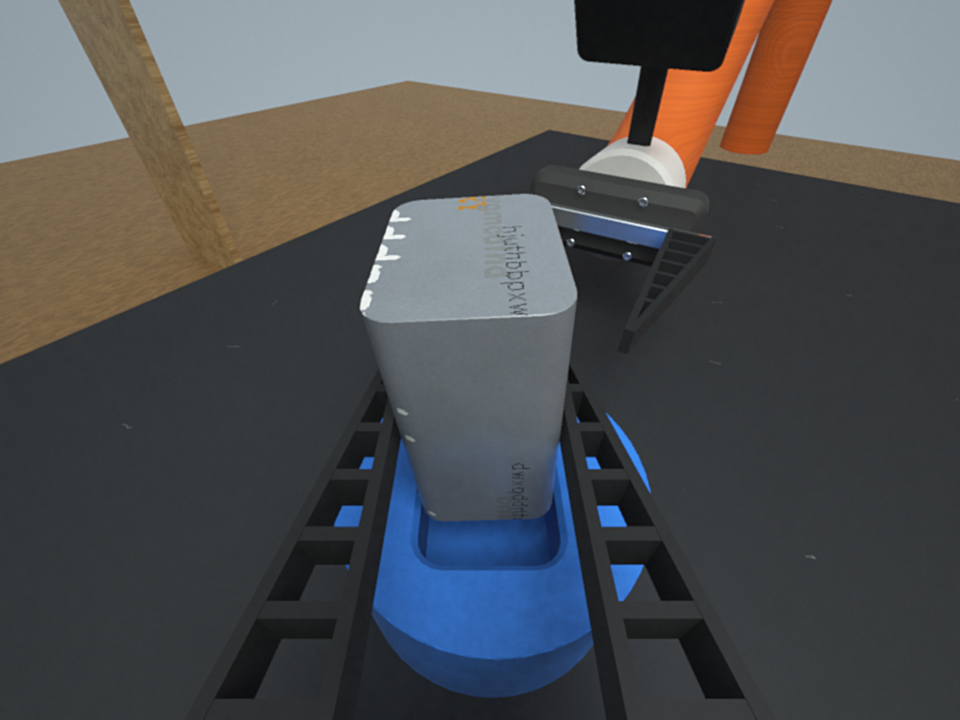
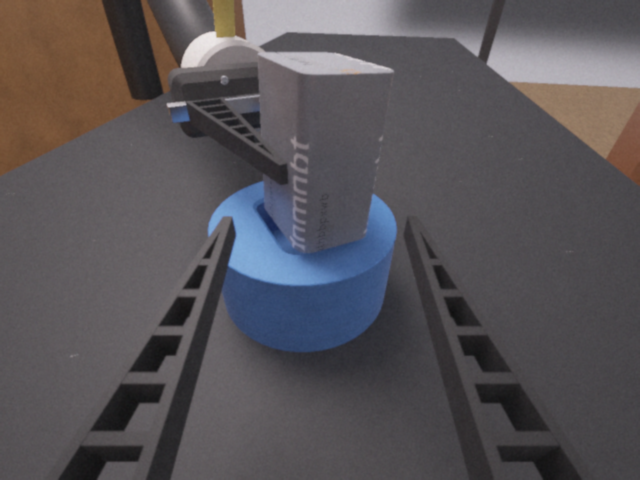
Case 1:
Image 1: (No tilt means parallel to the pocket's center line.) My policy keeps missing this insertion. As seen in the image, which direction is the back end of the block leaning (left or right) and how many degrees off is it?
Left, 3 degrees

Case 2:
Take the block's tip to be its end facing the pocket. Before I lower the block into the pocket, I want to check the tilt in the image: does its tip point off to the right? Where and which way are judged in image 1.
Yes

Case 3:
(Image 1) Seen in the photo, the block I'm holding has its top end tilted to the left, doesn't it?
Yes

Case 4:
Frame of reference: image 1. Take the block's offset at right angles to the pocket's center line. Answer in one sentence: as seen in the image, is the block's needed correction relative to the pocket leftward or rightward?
Its needed correction is rightward.

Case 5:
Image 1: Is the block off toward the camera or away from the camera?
away from the camera

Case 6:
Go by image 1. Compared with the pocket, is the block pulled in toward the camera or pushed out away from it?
Pushed out

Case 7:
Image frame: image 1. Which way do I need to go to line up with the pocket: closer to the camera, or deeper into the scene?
Closer to the camera.
